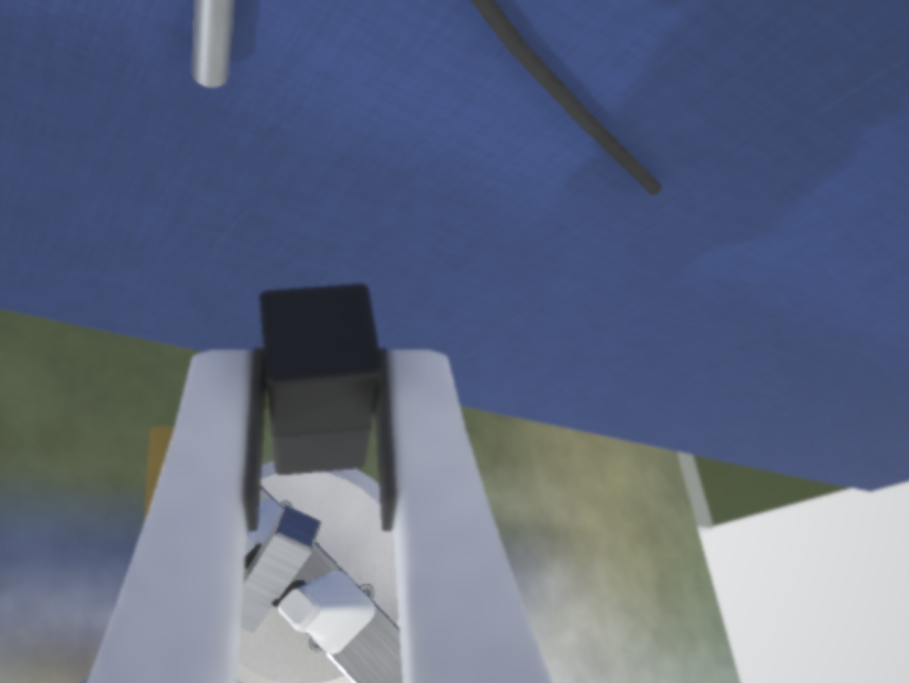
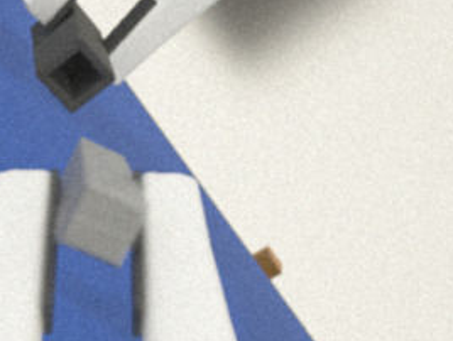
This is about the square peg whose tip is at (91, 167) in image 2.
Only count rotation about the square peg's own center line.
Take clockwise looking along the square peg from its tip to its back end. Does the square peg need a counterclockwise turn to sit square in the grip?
No
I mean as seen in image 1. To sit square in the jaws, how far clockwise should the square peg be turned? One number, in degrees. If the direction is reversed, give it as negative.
24
